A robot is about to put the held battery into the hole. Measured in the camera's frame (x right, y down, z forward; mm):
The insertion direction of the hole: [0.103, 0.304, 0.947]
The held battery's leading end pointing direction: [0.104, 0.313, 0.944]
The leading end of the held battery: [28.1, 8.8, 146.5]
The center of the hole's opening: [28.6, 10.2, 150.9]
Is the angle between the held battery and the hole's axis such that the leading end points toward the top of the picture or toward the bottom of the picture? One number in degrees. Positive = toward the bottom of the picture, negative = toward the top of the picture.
1
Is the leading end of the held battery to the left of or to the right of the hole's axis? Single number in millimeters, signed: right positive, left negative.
0.0
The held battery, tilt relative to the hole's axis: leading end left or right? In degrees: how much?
0°
